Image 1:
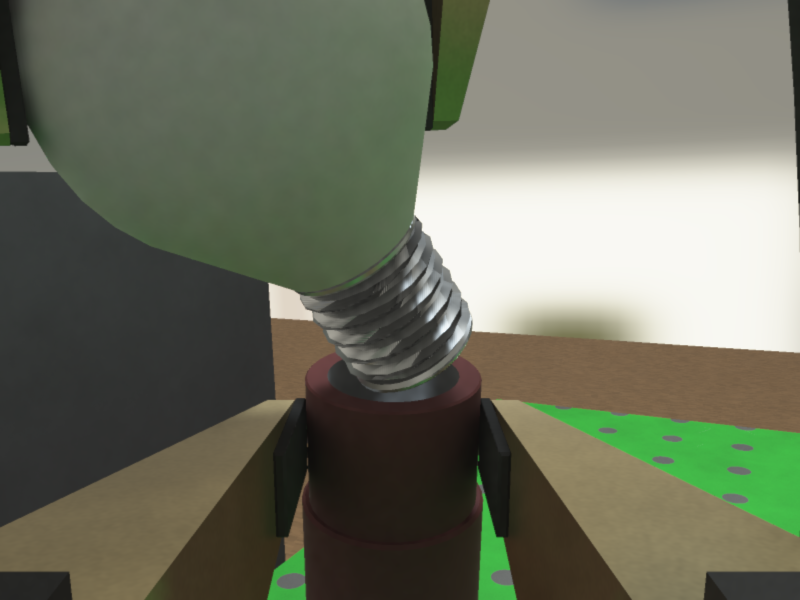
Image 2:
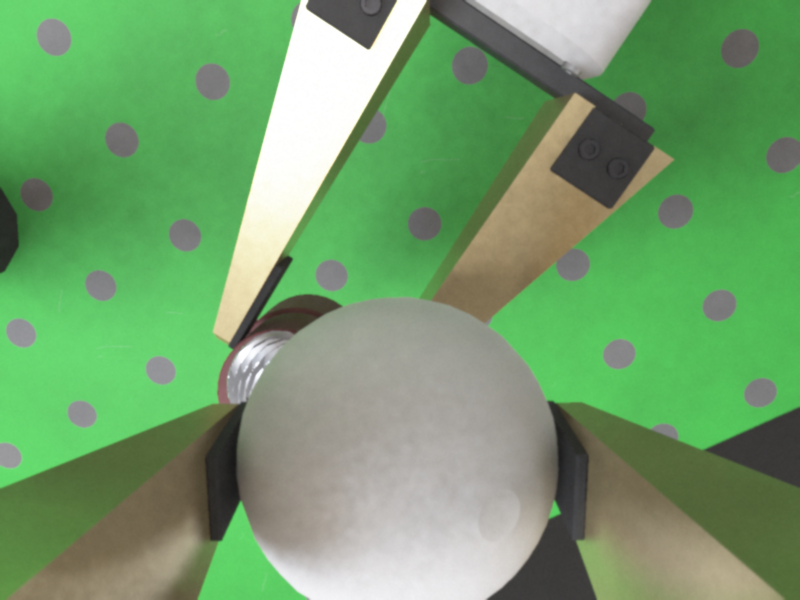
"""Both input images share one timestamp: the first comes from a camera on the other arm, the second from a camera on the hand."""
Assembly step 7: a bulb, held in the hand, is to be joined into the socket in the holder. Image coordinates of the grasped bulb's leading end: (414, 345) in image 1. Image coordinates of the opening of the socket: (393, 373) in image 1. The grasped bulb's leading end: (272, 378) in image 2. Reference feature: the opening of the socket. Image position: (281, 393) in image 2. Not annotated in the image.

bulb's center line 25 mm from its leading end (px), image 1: (350, 245)
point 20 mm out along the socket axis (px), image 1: (394, 277)
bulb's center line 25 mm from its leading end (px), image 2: (315, 404)
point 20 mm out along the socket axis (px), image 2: (268, 415)
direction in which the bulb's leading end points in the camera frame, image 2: [-0.53, -0.15, 0.83]
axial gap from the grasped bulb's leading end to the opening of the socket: 7.7 mm
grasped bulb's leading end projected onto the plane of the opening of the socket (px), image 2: (277, 371)
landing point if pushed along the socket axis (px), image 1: (414, 383)

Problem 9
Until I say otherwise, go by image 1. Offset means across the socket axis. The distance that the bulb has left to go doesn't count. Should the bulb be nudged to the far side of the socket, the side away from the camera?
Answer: Yes

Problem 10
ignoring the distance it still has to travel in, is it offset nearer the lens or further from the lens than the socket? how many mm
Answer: nearer the lens, 4.5 mm

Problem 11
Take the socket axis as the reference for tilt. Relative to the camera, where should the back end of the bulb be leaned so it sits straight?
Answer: Away from the camera

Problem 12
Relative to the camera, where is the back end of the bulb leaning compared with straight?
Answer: Toward the camera

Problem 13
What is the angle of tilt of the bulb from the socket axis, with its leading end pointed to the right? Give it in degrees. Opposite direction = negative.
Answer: 27.6
